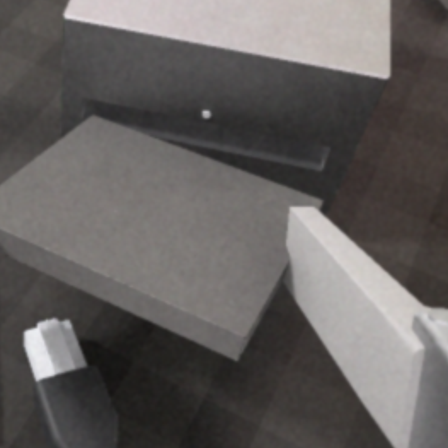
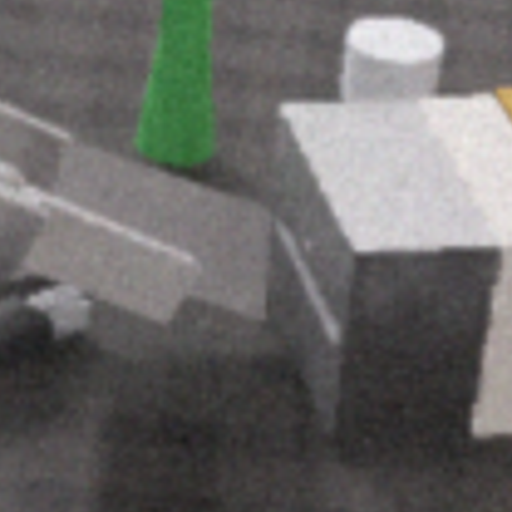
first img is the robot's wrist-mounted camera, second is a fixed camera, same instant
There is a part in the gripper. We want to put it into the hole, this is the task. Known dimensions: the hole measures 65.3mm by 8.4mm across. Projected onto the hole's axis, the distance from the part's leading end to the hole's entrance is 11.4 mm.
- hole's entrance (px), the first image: (201, 134)
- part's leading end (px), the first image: (199, 166)
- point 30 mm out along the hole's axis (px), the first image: (183, 216)
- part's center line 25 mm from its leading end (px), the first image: (160, 209)
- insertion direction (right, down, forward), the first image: [0.24, -0.75, 0.61]
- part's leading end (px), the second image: (264, 273)
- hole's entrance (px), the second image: (305, 267)
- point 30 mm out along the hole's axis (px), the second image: (194, 271)
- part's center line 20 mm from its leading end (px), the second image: (192, 248)
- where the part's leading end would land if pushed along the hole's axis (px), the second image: (306, 271)
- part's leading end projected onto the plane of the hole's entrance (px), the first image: (206, 136)

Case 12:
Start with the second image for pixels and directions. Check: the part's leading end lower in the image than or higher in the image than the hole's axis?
lower

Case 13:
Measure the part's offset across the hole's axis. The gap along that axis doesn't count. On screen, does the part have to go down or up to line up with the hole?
Up

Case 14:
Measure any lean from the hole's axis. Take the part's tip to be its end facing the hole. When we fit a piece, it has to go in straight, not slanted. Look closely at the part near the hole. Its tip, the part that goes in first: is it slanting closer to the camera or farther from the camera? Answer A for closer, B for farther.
A

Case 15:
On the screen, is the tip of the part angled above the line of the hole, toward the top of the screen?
No

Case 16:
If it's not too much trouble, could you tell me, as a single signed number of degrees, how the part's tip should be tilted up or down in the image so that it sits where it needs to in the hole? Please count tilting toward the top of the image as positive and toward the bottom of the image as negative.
+21.1°

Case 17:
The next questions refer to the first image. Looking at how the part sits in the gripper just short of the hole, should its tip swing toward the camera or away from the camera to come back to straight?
Its tip should swing 15.5° toward the camera.
